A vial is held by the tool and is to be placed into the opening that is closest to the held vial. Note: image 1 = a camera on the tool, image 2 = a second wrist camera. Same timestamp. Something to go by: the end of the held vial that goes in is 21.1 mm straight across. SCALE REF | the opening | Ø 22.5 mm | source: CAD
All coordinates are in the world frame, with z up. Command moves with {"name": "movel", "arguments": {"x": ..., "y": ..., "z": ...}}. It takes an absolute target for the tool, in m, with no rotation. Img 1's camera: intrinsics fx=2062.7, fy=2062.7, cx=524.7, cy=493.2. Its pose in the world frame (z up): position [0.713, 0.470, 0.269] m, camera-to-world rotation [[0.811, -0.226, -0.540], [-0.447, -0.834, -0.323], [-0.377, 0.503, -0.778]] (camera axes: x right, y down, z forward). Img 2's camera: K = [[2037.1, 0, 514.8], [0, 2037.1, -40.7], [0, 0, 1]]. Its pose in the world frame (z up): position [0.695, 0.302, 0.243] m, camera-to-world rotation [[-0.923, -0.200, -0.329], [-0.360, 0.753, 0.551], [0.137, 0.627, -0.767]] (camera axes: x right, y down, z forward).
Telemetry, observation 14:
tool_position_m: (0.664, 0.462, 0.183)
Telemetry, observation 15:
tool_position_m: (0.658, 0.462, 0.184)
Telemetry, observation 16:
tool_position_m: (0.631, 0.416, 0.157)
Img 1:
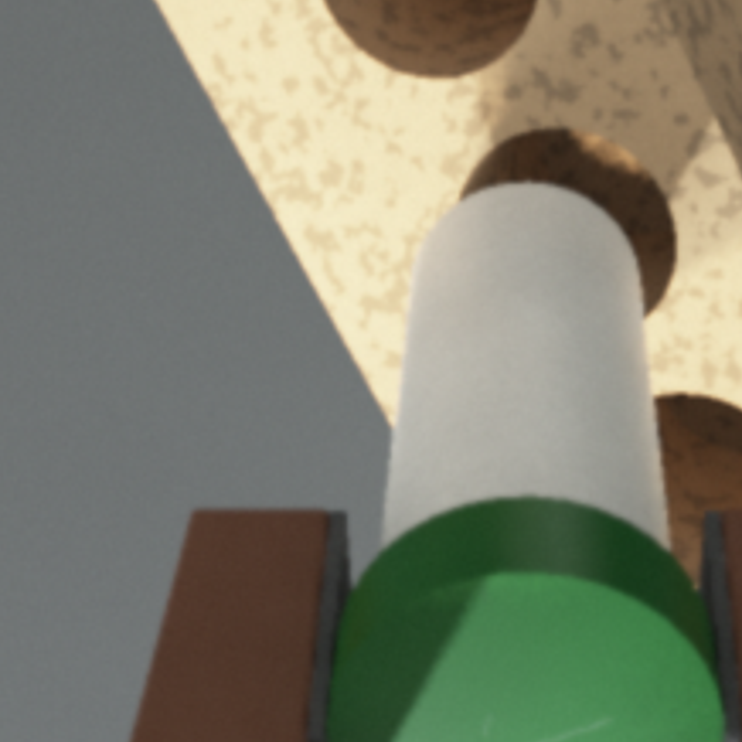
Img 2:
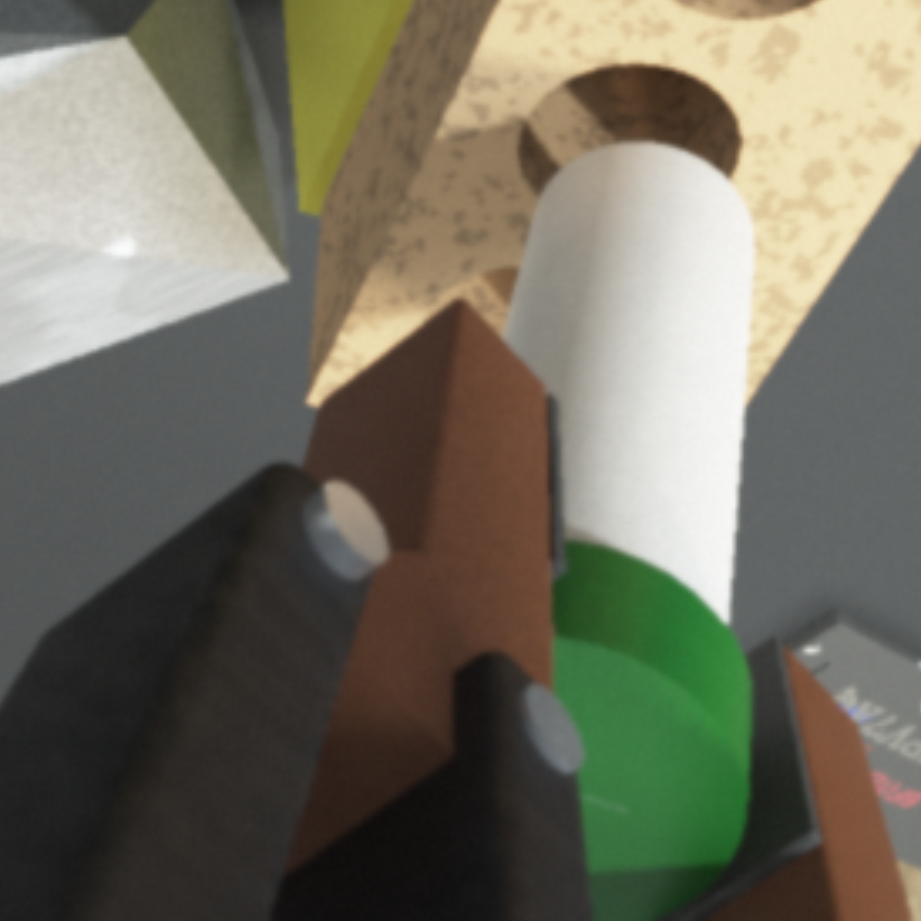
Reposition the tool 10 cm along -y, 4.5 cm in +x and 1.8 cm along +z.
{"name": "movel", "arguments": {"x": 0.676, "y": 0.316, "z": 0.175}}
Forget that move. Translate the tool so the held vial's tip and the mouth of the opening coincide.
{"name": "movel", "arguments": {"x": 0.630, "y": 0.416, "z": 0.145}}
